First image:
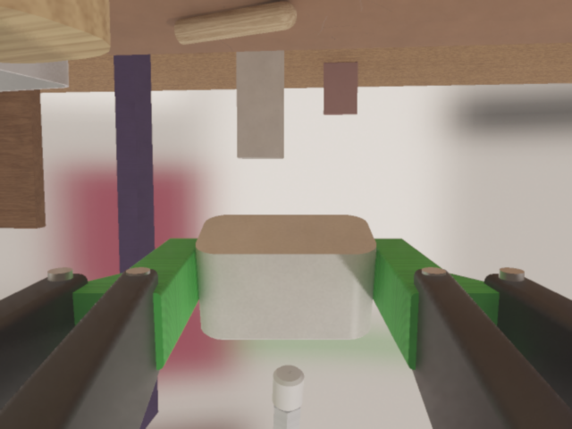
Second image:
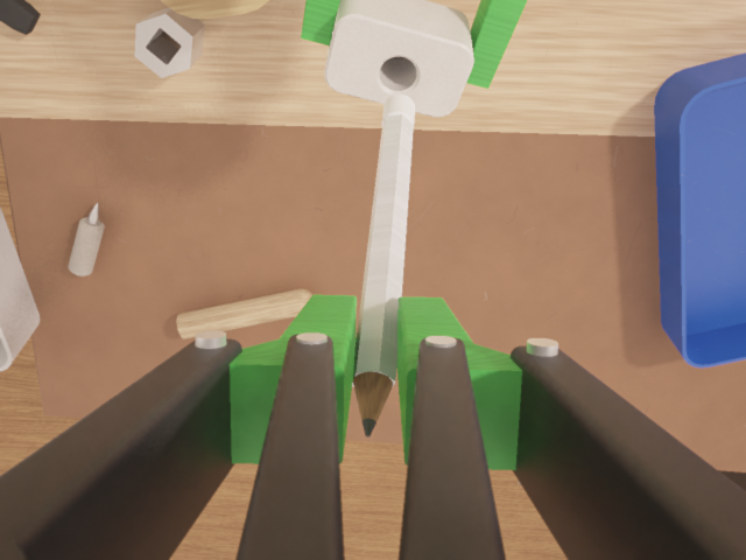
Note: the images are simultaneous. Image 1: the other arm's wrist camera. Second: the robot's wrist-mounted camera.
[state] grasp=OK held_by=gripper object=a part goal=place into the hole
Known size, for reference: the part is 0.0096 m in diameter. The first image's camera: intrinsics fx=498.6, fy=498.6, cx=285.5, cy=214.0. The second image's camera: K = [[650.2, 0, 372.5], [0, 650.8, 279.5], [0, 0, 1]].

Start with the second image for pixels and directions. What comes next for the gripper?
Tilt the part's back end 2° right, pivoting on its leading end. Move the part 2 mm farther from the camera. Then slide it straight in.
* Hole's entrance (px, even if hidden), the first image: [287, 309]
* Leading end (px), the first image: [288, 373]
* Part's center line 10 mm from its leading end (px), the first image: [287, 398]
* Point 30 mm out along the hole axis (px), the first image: [287, 391]
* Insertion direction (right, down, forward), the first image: [0.00, -0.94, -0.35]
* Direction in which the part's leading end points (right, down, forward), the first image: [0.04, -0.92, -0.38]
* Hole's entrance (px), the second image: [398, 75]
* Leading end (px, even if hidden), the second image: [399, 106]
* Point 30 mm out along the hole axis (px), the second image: [396, 126]
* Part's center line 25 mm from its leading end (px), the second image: [394, 155]
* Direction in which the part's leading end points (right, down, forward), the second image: [0.08, -0.74, 0.67]
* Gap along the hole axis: 21 mm
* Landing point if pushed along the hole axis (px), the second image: [400, 71]
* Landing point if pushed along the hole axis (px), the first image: [288, 312]
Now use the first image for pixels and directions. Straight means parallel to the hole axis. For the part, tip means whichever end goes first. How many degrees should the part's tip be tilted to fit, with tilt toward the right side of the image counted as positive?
-2°
